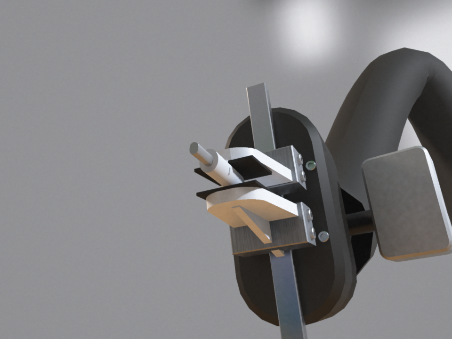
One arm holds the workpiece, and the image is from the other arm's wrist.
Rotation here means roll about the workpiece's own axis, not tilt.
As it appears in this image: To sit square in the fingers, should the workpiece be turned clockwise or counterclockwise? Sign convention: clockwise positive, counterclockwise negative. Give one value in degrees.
-13
